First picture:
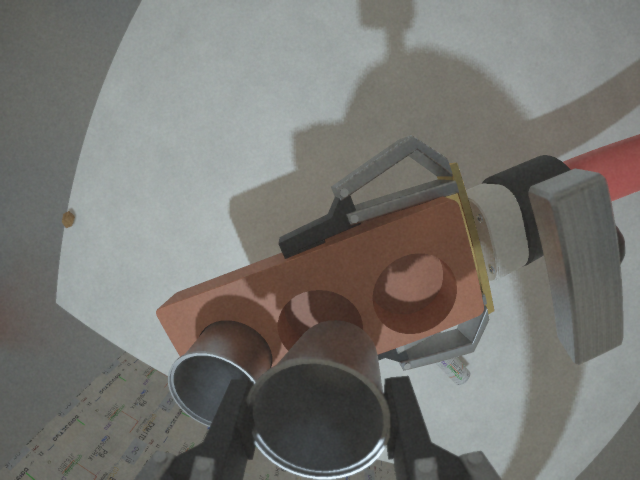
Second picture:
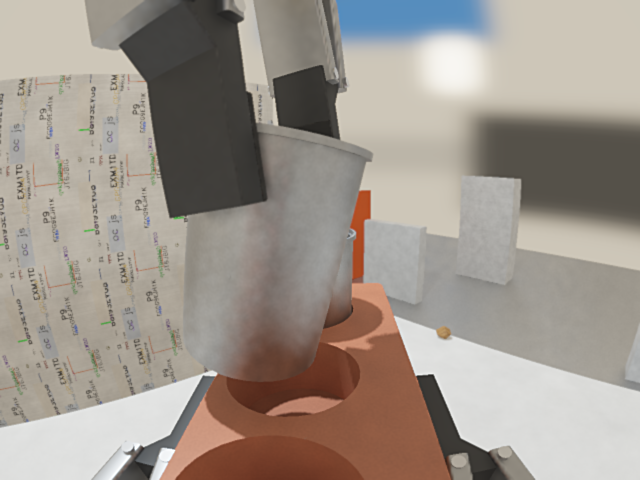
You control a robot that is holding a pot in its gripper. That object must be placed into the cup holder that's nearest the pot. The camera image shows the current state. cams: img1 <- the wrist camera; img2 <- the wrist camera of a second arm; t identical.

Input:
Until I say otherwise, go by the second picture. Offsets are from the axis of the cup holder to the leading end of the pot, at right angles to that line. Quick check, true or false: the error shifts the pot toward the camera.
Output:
True
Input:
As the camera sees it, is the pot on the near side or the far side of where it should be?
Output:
the near side
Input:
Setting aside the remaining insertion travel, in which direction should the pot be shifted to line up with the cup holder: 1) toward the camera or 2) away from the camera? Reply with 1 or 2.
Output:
2
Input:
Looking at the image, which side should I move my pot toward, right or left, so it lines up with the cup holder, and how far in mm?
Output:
Right, 13 mm
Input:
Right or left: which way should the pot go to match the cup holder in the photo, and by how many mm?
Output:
Right, 13 mm
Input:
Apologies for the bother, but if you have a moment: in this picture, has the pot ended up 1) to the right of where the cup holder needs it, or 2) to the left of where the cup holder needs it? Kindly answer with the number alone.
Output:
2
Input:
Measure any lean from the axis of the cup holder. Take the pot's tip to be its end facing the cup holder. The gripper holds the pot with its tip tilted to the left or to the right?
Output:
The tip is tilted to the left.
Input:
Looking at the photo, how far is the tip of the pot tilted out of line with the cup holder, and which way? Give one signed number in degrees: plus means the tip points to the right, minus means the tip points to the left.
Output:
-14°
